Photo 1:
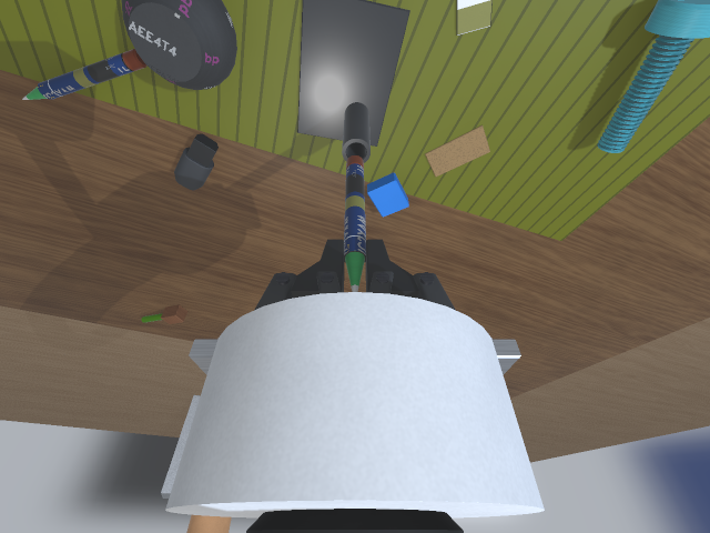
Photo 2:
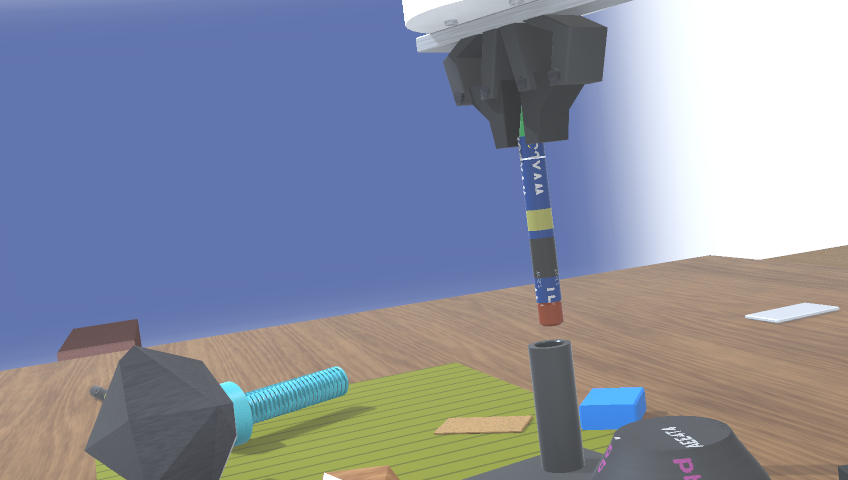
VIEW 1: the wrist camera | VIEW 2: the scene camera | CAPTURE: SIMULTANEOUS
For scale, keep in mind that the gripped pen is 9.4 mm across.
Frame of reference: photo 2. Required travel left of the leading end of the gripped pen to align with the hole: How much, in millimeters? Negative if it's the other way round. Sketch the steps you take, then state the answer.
Leading end at [551, 324], hole at [549, 343]
Gap along the axis ≈ 6.9 mm
Pushed straight in, it lands at [553, 342]
Its miss has a component of 4.7 px right
Scale that way ≈ 2.7 px/mm
Offset = 4.7 / 2.7 = 1.7 mm
=> 1.7
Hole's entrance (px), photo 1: [356, 152]
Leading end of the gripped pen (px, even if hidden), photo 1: [355, 162]
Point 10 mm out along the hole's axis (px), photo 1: [356, 162]
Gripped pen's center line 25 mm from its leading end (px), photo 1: [355, 189]
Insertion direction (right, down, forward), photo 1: [0.01, -0.76, 0.65]
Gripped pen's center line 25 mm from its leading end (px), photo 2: [544, 258]
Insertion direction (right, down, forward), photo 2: [0.12, 0.99, 0.07]
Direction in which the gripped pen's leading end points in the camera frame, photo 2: [0.12, 0.99, 0.06]
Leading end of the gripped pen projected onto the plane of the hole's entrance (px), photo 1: [355, 155]
